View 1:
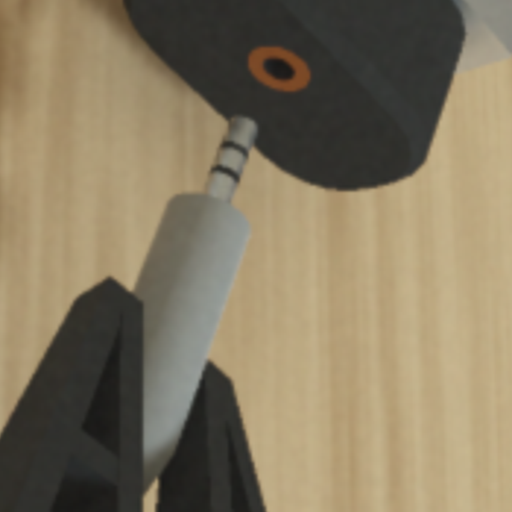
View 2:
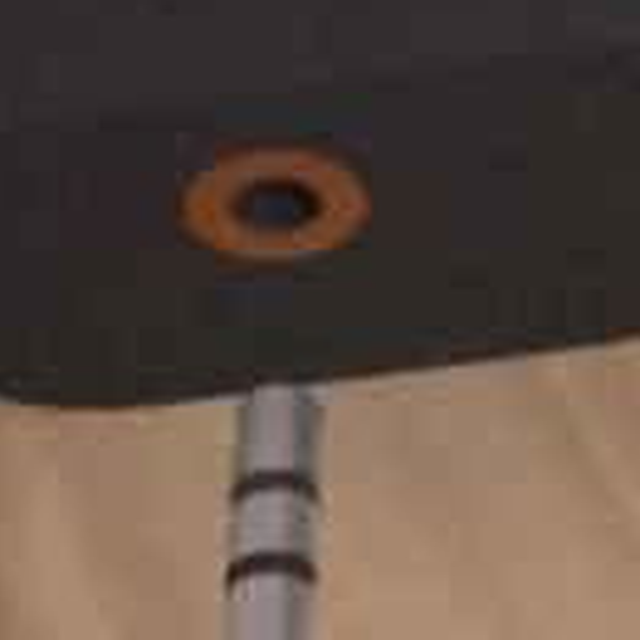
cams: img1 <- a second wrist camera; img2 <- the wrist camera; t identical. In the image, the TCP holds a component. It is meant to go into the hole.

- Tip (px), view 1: (244, 123)
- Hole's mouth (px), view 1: (278, 68)
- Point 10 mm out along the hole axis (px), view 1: (251, 134)
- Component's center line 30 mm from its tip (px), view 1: (162, 343)
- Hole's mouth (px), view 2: (276, 205)
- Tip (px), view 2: (279, 400)
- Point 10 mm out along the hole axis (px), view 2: (263, 423)
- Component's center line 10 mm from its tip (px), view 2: (268, 630)
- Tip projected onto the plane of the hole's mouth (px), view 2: (288, 236)
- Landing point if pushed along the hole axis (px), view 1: (265, 74)
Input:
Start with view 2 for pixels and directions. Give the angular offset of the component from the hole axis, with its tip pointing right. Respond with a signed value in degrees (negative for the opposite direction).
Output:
0
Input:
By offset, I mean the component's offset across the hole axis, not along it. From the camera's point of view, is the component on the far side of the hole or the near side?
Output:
The far side
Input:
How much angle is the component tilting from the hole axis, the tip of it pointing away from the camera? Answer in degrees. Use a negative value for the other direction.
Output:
2
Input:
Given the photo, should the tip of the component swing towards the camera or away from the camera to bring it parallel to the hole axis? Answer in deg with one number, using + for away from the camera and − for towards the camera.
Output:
-2
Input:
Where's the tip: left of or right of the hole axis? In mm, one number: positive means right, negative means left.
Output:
0.6
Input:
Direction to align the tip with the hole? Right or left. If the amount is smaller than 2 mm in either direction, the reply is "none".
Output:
none
